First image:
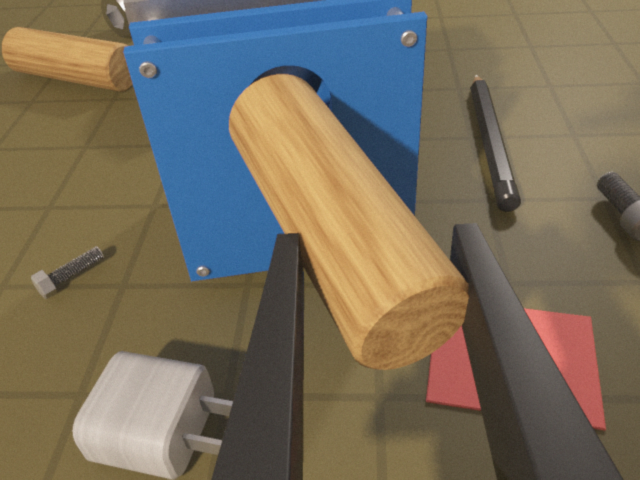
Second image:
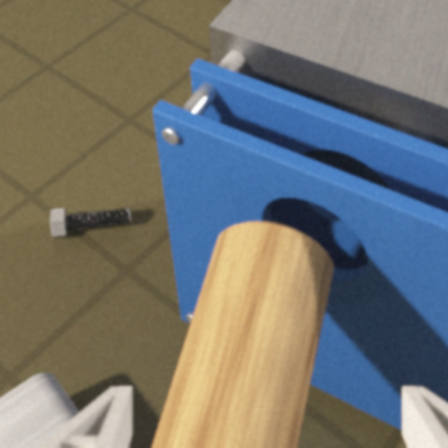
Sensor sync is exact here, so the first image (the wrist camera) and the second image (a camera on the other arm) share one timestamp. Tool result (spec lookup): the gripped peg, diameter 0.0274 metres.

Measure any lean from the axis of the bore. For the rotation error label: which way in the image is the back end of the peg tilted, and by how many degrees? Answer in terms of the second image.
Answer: Right, 16°

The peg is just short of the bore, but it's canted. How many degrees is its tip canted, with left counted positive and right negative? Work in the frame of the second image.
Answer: +16°

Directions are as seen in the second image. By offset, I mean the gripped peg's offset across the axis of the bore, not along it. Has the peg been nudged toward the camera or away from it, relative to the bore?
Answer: Toward it

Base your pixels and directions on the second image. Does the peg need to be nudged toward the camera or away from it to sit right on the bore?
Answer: Away from it
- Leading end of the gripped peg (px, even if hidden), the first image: [273, 115]
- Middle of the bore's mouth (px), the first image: [287, 107]
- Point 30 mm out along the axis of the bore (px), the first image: [299, 163]
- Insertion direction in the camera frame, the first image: [-0.14, -0.66, 0.74]
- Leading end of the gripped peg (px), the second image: [275, 253]
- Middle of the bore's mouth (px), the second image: [313, 240]
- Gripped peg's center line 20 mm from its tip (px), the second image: [255, 332]
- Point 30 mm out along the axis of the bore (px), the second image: [252, 340]
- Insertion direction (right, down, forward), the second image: [0.50, -0.60, 0.62]
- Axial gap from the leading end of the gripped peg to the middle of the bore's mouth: 10 mm
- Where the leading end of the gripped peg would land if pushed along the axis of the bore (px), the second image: [294, 223]
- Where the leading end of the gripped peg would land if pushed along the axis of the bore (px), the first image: [270, 99]

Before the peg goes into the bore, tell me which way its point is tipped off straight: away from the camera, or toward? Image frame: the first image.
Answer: Toward

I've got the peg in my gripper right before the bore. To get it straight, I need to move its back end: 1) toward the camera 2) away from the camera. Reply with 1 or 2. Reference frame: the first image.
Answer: 1
